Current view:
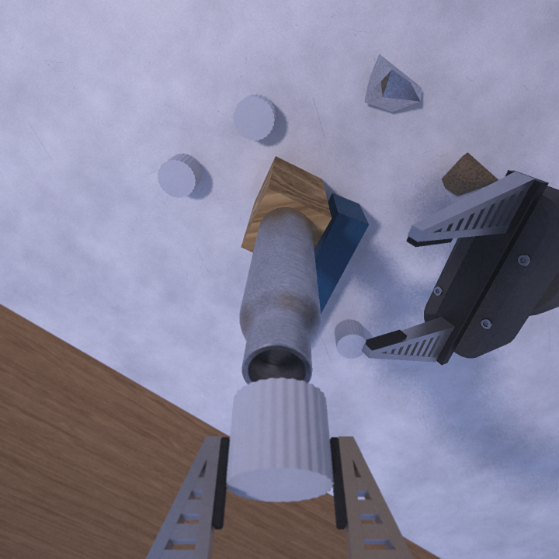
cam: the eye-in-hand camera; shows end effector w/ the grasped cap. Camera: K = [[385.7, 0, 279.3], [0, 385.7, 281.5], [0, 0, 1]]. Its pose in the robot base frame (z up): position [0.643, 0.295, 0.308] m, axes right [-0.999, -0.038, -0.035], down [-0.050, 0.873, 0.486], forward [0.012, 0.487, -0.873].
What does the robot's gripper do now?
Tilt the grasped cap's rear end 2.6 degrees left and 16.6 degrees towards the camera, pivoting on its leading end. Move the grasped cap 1 mm left and 2 mm towards the camera. Then guide it straight on.
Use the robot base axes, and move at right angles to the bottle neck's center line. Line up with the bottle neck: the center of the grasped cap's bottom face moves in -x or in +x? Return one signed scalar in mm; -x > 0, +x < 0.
-1
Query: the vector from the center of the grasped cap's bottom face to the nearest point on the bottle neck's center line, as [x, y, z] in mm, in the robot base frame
[1.4, -2.1, 0.0]
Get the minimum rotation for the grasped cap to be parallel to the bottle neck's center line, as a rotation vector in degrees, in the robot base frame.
[17, 3, 0]
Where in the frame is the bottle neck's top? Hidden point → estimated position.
(276, 372)
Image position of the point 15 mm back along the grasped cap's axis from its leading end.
(279, 452)
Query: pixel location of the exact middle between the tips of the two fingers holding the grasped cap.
(279, 439)
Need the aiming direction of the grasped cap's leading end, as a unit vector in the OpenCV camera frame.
[0.00, -0.72, 0.70]
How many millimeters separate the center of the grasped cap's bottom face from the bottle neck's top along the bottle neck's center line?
10 mm
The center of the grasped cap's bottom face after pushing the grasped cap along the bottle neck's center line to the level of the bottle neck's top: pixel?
(280, 377)
